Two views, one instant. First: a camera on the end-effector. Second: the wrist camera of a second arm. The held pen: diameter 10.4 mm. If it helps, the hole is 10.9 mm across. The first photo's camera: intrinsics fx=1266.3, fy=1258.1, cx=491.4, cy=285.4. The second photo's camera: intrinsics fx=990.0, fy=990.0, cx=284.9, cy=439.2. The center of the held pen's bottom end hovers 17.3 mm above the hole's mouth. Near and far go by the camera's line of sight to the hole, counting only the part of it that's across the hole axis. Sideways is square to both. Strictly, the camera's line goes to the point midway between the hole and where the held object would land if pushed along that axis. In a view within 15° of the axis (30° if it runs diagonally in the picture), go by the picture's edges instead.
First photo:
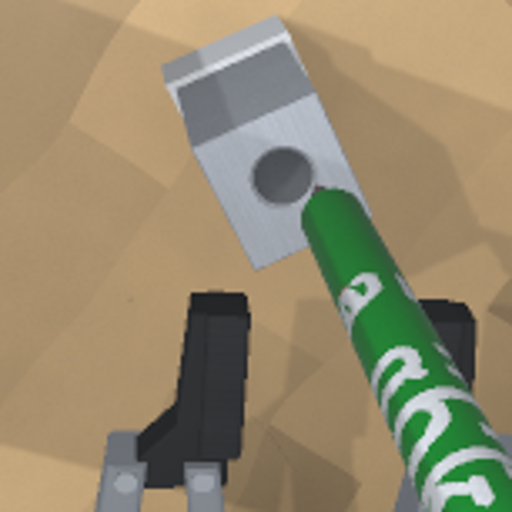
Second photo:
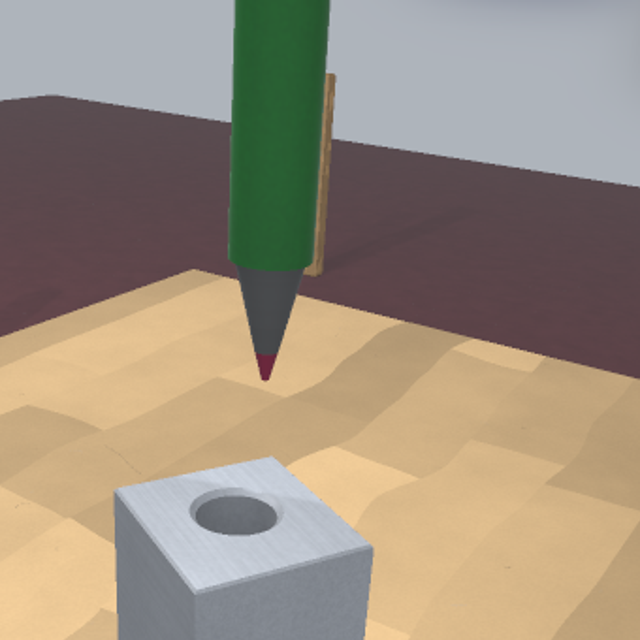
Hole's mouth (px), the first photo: [284, 178]
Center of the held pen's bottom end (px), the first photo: [317, 187]
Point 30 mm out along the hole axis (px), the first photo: [309, 235]
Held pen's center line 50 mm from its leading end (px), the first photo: [375, 303]
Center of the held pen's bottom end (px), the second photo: [265, 379]
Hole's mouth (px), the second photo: [236, 510]
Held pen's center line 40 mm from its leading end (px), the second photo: [280, 46]
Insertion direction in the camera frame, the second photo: [-0.05, 0.90, 0.44]
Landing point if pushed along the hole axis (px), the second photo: [259, 496]
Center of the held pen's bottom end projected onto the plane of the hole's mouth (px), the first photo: [301, 157]
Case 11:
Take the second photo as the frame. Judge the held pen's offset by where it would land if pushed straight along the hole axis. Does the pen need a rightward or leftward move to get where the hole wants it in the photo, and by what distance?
Leftward, 3.0 mm
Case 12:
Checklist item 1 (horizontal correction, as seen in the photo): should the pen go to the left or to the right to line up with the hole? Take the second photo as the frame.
Left
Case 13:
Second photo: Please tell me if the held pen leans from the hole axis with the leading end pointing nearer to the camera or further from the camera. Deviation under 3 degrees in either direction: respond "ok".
ok
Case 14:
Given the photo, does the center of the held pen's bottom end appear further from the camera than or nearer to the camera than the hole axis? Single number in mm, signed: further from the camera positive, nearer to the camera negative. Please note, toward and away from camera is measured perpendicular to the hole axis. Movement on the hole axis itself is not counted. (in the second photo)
+4.1
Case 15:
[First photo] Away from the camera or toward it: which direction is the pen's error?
Toward the camera.
